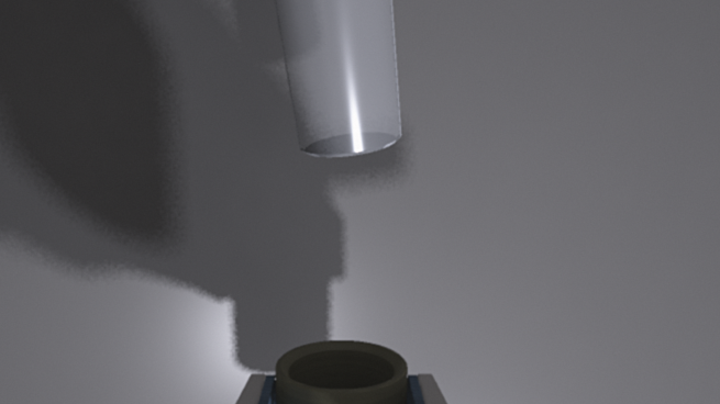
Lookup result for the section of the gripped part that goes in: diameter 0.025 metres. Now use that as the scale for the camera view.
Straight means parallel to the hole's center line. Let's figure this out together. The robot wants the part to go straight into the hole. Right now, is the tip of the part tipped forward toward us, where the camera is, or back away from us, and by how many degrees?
Back away from us, 17 degrees.
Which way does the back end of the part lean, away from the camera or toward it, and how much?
Toward the camera, 17 degrees.
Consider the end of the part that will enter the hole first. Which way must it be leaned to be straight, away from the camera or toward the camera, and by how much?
Toward the camera, 17°
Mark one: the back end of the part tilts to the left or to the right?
left
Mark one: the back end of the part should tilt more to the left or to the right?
right
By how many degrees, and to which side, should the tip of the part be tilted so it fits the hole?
7° to the left
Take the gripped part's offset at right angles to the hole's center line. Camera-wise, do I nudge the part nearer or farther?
nearer
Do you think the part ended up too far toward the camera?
No
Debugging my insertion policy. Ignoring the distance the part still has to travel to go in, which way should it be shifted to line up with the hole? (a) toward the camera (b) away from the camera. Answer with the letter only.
a
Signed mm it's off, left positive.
-2.1 mm
